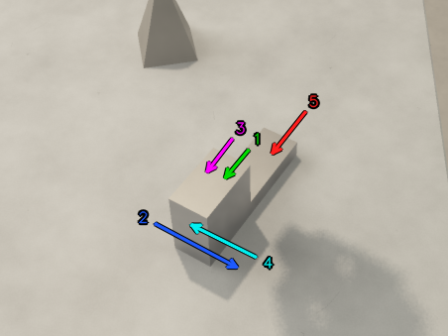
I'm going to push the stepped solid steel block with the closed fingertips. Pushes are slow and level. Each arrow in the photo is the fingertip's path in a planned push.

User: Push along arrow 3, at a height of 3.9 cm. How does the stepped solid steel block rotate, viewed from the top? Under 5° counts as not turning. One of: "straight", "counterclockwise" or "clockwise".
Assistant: counterclockwise
